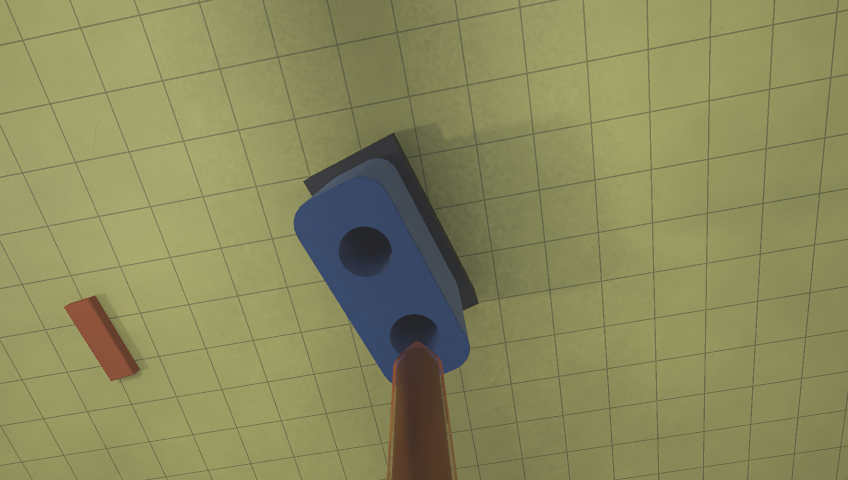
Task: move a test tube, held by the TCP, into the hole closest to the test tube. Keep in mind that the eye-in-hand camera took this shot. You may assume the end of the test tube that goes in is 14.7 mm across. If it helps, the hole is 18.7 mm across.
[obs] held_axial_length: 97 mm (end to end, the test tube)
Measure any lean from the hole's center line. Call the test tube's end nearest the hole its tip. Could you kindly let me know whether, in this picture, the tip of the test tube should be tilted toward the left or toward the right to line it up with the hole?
The tip should be tilted toward the right.

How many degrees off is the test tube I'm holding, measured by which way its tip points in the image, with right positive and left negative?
-2°

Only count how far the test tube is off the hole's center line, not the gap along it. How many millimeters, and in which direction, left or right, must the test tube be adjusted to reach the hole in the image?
1.0 mm, left

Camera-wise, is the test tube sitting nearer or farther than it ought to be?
nearer

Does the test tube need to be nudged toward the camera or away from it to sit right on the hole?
Away from it
